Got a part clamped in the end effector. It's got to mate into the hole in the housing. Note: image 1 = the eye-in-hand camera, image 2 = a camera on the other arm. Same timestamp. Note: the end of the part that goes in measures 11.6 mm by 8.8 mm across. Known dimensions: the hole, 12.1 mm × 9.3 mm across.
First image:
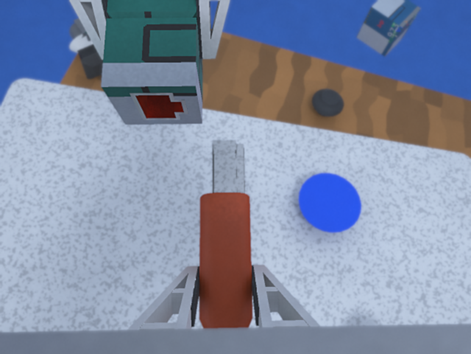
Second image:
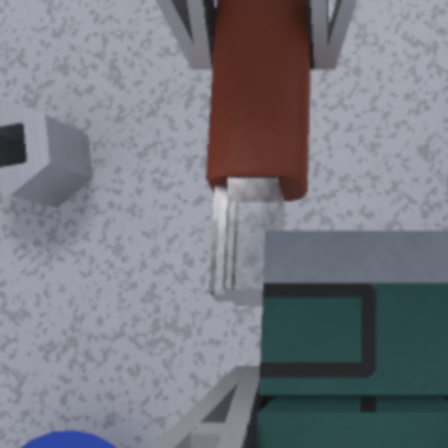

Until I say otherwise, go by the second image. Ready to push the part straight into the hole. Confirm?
Not yet. Shift the part 12.8 mm to the right and 27.3 mm nearer to the camera. Then slide it straight in.
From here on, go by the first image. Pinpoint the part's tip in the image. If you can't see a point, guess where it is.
[224, 146]
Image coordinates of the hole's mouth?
[156, 107]
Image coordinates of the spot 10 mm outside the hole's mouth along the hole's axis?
[155, 149]
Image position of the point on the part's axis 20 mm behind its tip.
[225, 215]
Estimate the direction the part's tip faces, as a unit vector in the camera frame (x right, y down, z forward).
[-0.02, -0.96, 0.27]
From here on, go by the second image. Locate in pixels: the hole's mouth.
[361, 253]
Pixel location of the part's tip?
[253, 297]
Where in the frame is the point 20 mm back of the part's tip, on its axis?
[259, 154]
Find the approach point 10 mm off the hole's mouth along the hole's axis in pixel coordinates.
[361, 165]
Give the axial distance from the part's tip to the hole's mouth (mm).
0.2
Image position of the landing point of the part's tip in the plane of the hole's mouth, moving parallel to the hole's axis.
[252, 299]
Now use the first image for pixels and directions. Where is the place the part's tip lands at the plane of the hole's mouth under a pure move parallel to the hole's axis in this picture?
[224, 146]
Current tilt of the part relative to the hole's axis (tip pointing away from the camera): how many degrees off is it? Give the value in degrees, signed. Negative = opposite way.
0.0
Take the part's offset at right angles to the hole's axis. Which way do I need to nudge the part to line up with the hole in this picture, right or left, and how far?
Left, 17.1 mm
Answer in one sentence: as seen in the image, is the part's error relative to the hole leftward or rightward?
Its error is rightward.
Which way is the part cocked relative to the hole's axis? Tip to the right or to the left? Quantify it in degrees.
0.0°
